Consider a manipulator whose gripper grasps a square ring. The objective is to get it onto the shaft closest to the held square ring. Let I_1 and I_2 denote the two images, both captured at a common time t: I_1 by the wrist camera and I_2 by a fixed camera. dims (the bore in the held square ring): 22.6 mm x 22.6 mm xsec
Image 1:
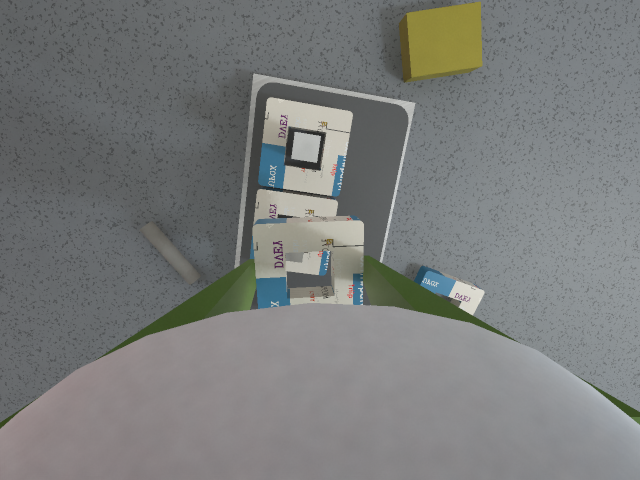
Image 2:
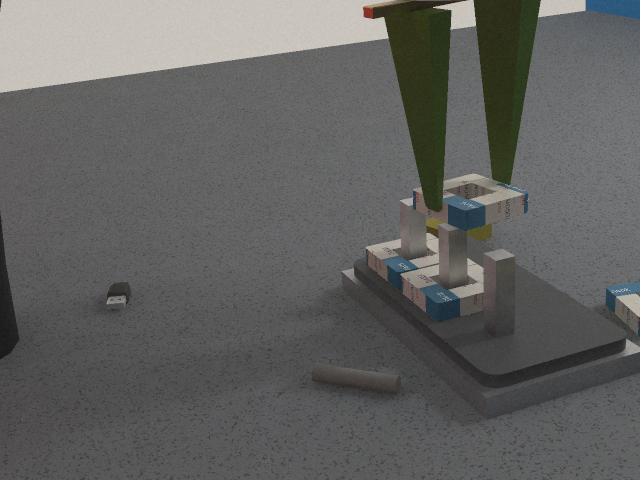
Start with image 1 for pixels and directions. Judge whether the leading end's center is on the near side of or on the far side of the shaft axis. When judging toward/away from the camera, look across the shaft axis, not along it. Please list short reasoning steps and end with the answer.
Image 1: leading end at [308, 266], shaft at [291, 249]
Image 2: leading end at [469, 210], shaft at [452, 225]
Let g be the gap along the axis, d the offset away from image 1's camera, and s the offset to the right in image 1
s ≈ 8.7 mm
In image 1 it looks 7.6 mm out along the axis: 0.28 g + 0.96 d - 0.09 s = 7.6
In image 2 it looks 9.0 mm out along the axis: 0.93 g - 0.29 d + 0.23 s = 9.0
Solving: g = 9.4 mm, d = 6.0 mm
Answer: far side
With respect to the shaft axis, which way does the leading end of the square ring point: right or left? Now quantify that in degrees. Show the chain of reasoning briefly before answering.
Leading end at [308, 266]
10 mm back along its center line: [309, 273]
If it were straight, that would be at [309, 273]
The difference has a component of 0.5 px right
At about 2.1 px/mm, that's 0.5 / 2.1 = 0.2 mm
Its tail end leans asin(0.2 / 10) = 1° that way, so its leading end points left
Answer: left, 1 deg
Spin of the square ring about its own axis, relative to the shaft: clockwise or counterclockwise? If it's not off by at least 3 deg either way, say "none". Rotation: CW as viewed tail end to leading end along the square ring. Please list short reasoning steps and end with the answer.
Across its leading end, its midline runs from [258, 268] to [358, 263]
Matched to the shaft, that would run from [258, 260] to [357, 272]
So it's rolled about 10° counterclockwise
Answer: counterclockwise
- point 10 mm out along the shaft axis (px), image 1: [291, 255]
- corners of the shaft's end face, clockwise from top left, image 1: [281, 236], [305, 239], [302, 262], [278, 259]
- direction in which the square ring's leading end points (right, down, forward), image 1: [-0.08, -0.25, 0.96]
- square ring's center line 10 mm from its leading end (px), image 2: [469, 195]
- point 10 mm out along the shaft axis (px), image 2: [452, 210]
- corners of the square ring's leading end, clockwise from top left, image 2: [411, 208], [473, 191], [529, 212], [465, 231]
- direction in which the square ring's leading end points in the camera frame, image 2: [0.04, 0.93, 0.36]
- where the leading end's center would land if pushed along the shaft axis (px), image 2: [469, 225]
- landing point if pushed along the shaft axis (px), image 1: [308, 260]
